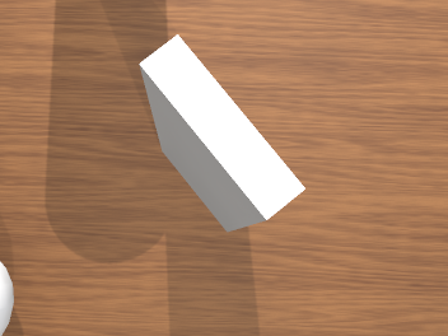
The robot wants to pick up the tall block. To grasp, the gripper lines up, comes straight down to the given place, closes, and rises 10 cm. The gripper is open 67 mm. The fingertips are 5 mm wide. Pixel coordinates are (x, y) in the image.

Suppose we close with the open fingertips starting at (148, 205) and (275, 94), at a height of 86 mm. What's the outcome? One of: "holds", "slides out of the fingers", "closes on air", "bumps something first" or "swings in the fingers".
holds
